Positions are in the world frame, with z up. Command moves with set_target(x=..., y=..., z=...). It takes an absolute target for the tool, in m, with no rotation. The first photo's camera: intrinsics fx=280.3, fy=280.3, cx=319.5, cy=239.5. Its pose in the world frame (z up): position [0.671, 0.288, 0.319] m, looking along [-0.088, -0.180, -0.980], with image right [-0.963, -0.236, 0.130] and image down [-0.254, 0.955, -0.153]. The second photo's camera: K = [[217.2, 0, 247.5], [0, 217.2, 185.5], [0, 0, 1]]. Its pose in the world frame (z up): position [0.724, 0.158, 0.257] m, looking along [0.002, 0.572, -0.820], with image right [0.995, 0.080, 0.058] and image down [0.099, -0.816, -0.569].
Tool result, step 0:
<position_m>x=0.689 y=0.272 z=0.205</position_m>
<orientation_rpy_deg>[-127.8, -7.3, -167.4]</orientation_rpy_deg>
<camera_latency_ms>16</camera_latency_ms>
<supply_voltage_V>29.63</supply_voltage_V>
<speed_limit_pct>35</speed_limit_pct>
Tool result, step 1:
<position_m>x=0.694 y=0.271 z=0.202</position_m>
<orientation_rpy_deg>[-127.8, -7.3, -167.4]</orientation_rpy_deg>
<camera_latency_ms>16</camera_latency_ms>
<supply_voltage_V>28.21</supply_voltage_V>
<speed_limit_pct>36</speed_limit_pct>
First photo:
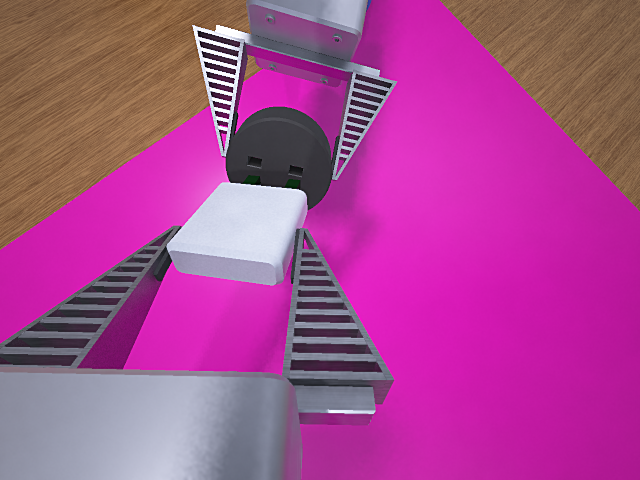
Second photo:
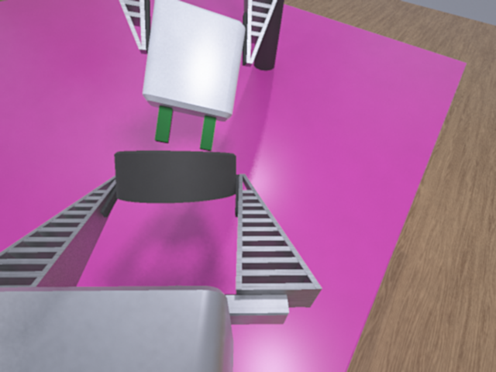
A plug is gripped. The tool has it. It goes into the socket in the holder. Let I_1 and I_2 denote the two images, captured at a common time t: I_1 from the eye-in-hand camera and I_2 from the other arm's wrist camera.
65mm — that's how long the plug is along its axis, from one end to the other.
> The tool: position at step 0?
x=0.689 y=0.272 z=0.205
